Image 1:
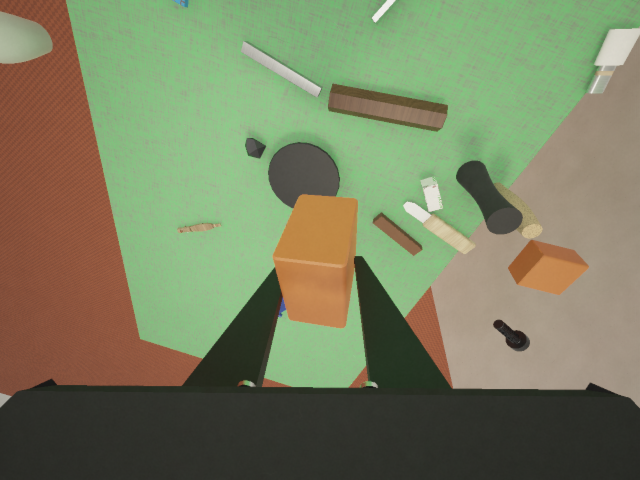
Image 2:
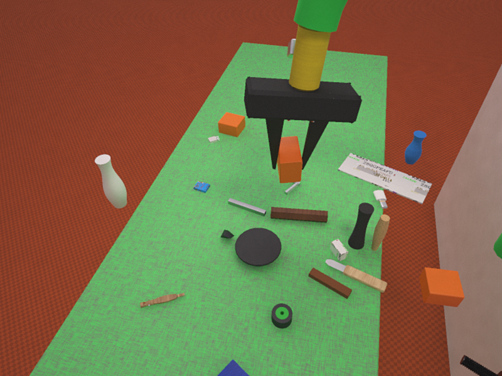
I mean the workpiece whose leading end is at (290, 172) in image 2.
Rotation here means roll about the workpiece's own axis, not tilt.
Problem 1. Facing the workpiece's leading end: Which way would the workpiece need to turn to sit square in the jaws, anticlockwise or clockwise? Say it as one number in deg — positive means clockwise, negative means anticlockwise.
+10
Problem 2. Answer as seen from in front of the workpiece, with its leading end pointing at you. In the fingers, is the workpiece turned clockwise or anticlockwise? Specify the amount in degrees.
anticlockwise, 10°
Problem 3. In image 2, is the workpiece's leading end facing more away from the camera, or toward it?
toward
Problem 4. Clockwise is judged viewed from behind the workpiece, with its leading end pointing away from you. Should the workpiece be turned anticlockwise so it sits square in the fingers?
yes
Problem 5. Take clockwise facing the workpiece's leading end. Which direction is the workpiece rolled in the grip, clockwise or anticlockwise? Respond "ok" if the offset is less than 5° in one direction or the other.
anticlockwise
